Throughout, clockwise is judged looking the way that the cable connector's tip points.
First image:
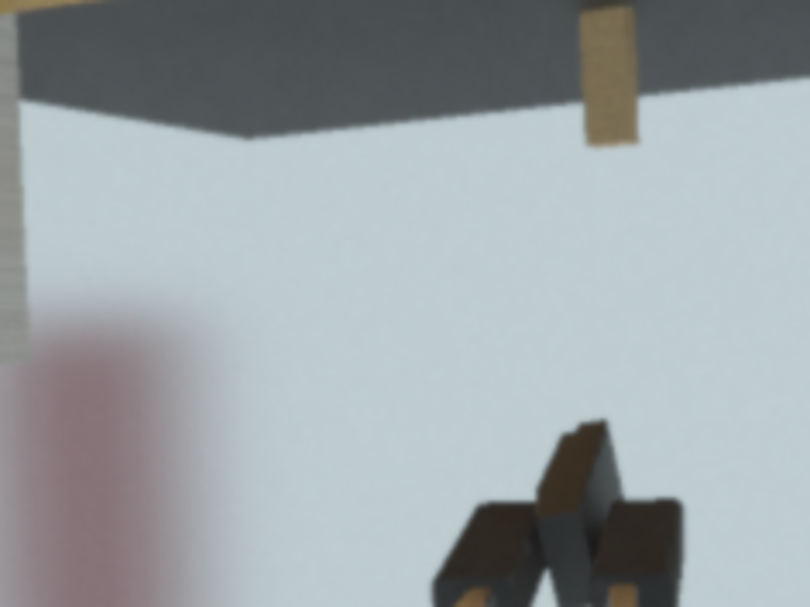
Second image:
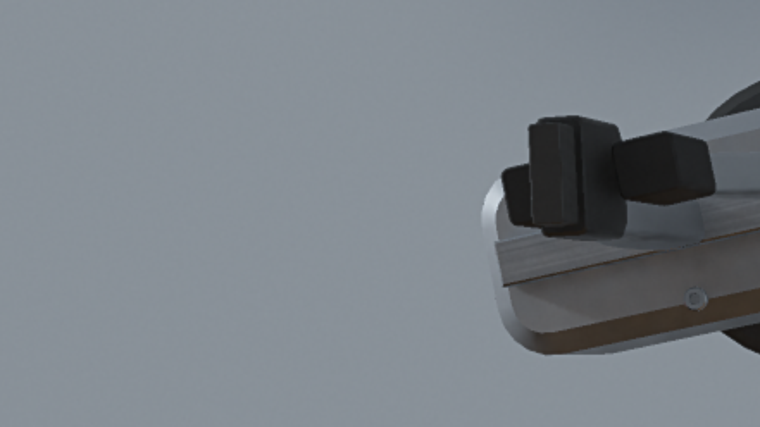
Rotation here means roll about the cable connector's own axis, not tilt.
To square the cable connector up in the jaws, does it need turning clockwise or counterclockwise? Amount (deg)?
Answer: Clockwise, 9°
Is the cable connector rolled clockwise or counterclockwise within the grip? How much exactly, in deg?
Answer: Counterclockwise, 9°
